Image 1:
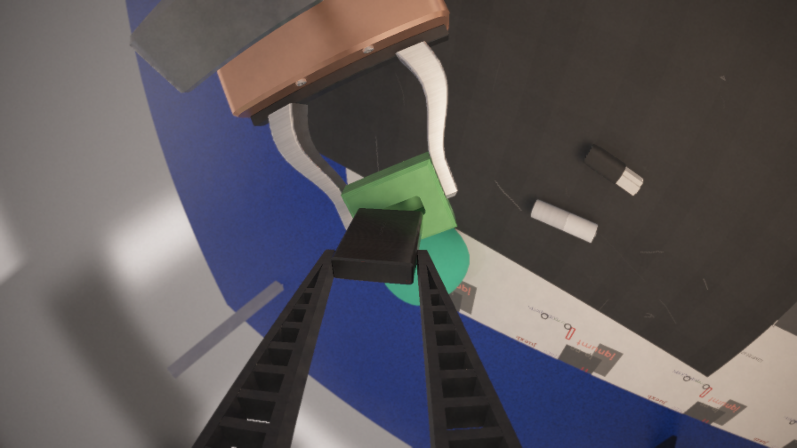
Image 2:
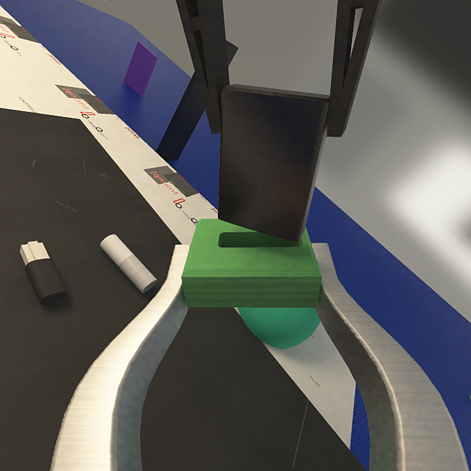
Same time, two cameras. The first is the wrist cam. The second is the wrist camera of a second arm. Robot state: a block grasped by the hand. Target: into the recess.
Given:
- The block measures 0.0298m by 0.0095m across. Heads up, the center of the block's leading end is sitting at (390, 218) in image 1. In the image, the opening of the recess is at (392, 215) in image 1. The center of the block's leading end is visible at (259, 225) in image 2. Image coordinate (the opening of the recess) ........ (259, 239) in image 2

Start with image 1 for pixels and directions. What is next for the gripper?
Swing the block's back end 5° to the right and 3° nearer to the camera, pivoting on its leading end. Turn it 24° anticlockwise, as seen from its back end. Move the block 1.0 mm to the right and 1.8 mm further from the camera. Then guide it straight in.

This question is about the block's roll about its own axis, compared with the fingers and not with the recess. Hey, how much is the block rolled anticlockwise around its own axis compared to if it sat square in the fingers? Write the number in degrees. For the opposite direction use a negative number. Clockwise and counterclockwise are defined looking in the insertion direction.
0
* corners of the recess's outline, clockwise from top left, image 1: (359, 217), (418, 194), (427, 213), (368, 235)
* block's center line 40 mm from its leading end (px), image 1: (372, 268)
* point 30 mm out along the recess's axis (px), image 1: (388, 246)
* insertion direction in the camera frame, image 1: [0.05, -0.43, 0.90]
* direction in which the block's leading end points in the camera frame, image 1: [0.14, -0.46, 0.88]
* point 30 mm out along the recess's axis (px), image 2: (260, 159)
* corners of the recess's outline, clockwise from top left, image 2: (219, 232), (299, 231), (303, 246), (217, 247)
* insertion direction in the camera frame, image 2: [0.04, 0.84, 0.55]
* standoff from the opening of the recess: 7.1 mm
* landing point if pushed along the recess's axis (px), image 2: (259, 242)
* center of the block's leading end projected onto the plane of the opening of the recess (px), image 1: (391, 212)

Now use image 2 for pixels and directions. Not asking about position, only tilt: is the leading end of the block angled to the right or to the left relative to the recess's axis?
left

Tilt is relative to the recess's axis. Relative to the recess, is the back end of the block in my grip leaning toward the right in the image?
Yes
